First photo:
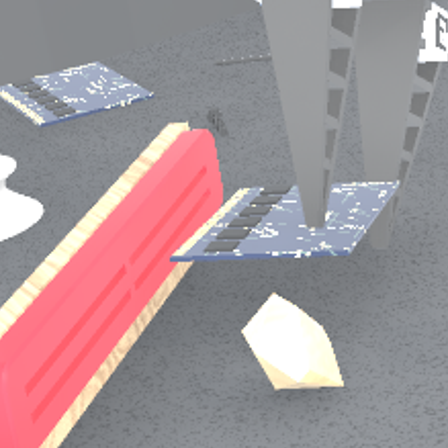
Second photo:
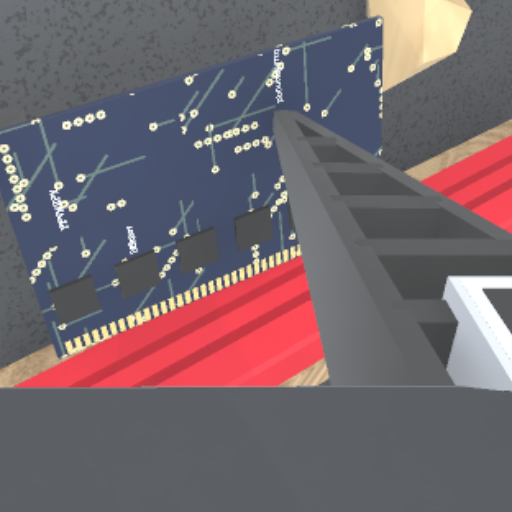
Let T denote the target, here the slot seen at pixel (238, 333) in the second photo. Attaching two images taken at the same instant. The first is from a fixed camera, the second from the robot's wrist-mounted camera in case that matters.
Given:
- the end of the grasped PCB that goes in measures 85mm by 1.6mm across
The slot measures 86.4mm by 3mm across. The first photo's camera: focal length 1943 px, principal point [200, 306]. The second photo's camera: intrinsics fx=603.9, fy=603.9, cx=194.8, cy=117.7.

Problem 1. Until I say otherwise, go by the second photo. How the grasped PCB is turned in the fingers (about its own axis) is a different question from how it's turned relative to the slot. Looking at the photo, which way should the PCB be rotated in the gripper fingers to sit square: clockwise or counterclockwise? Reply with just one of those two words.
clockwise

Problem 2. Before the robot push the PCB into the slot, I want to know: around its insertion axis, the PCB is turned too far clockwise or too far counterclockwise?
Too far clockwise

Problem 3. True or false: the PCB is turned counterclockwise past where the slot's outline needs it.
False

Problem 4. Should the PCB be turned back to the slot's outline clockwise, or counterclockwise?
counterclockwise

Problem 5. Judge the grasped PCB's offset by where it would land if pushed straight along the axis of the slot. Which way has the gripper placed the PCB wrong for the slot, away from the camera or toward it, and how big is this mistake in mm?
Away from the camera, 4.2 mm.
